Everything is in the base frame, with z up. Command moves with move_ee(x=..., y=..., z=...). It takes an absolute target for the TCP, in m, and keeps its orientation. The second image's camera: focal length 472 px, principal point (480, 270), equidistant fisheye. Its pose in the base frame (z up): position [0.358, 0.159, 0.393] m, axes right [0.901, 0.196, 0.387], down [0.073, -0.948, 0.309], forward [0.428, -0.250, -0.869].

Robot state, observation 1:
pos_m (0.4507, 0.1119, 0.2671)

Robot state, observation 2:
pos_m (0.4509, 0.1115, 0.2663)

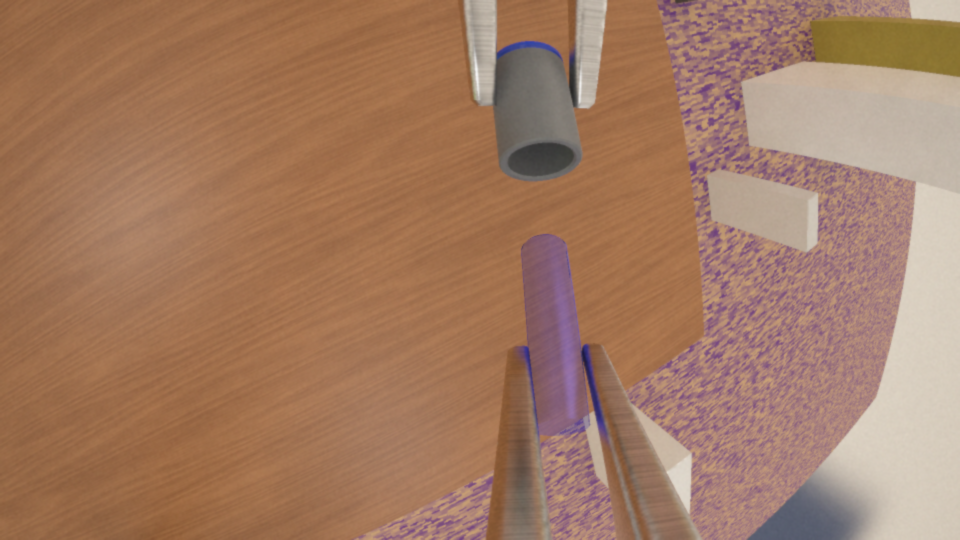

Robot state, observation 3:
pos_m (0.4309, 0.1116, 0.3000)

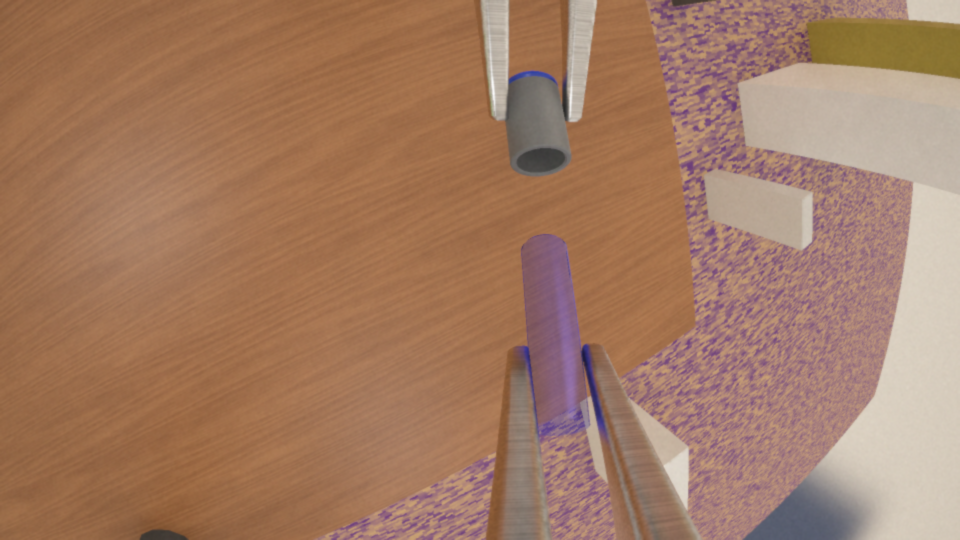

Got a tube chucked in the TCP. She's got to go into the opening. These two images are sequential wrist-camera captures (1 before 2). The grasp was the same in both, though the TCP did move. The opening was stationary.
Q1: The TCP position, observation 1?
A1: (0.4507, 0.1119, 0.2671)

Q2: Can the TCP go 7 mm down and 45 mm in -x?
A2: move_ee(x=0.3859, y=0.1116, z=0.2930)
